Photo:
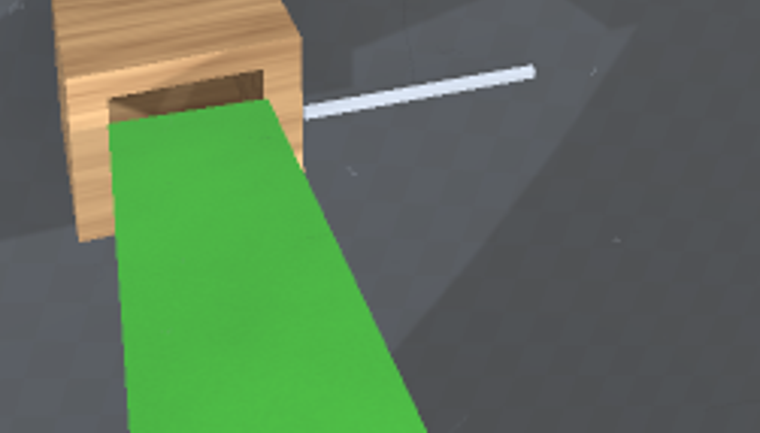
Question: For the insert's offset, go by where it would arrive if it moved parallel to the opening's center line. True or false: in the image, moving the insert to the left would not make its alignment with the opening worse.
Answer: False
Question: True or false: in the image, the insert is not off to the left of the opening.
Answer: False
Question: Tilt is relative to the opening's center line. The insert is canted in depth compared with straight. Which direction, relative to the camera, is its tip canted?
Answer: Away from the camera
